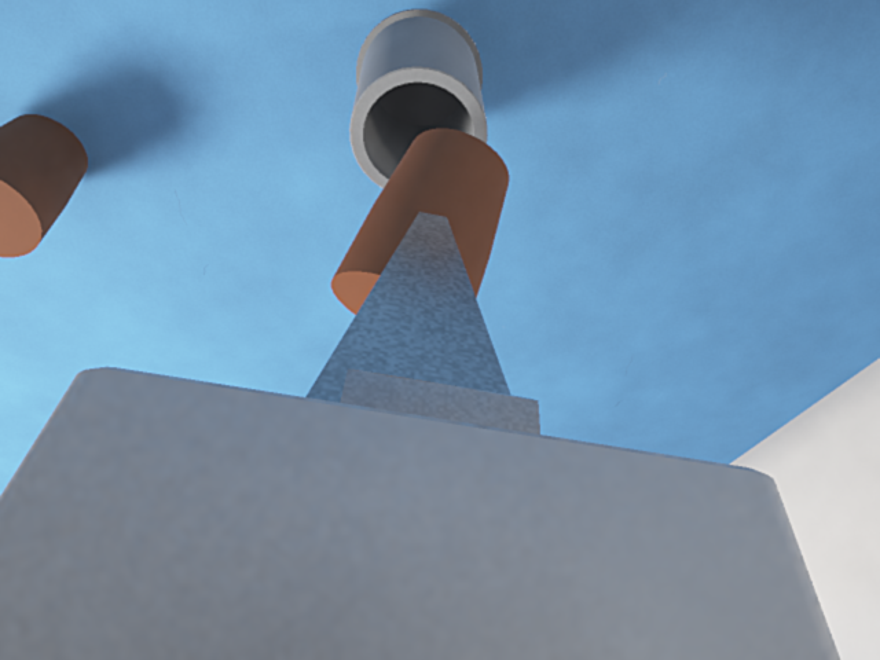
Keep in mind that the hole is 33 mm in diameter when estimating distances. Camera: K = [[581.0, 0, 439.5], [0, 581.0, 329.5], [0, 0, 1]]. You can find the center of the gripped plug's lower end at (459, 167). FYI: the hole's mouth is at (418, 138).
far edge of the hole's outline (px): (422, 188)
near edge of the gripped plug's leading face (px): (451, 129)
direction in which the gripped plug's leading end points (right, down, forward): [0.34, -0.87, 0.36]
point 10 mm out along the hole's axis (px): (418, 154)
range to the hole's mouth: 18.1 cm
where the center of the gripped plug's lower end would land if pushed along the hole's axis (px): (456, 135)
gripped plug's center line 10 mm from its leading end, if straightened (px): (461, 186)
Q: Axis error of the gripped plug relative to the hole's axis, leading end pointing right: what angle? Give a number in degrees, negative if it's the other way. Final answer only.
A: +22
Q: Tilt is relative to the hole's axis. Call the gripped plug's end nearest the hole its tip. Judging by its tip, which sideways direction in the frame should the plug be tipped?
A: Left
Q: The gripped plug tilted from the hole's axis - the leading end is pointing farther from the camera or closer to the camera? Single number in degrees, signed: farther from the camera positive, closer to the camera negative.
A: -23
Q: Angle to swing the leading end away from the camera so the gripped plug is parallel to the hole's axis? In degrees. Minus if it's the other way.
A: +23
